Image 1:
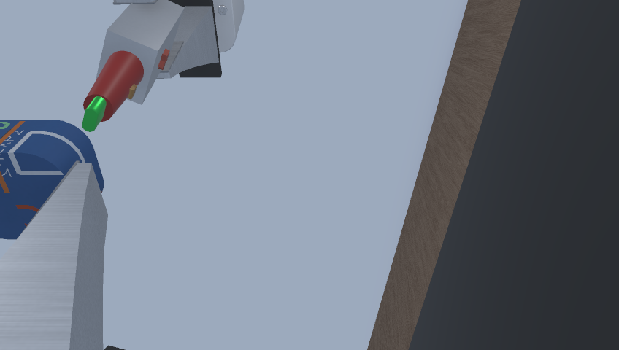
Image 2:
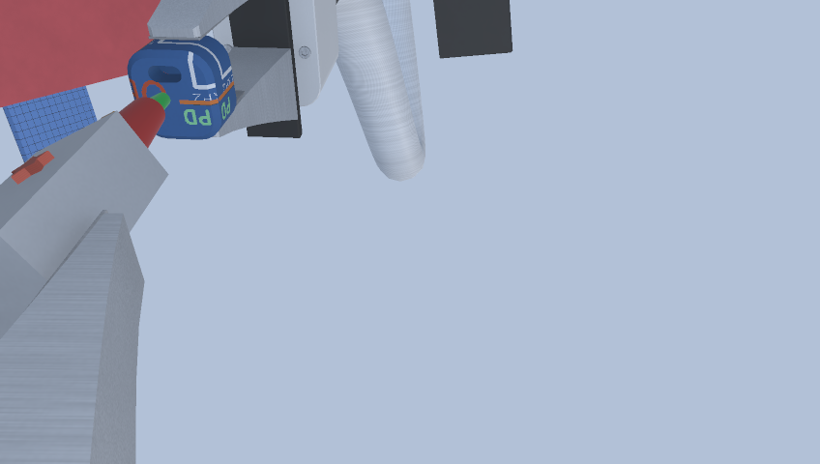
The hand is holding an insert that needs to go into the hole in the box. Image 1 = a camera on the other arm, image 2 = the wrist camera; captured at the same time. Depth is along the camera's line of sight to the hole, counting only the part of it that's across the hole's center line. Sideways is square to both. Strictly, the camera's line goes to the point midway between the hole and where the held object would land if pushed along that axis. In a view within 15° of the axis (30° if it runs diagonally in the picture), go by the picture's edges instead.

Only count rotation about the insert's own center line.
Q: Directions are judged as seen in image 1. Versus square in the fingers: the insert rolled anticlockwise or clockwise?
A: clockwise

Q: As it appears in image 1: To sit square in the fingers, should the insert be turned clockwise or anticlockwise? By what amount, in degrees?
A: anticlockwise, 26°

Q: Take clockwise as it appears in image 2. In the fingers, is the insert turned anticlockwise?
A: yes

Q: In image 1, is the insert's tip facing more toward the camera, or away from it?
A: toward
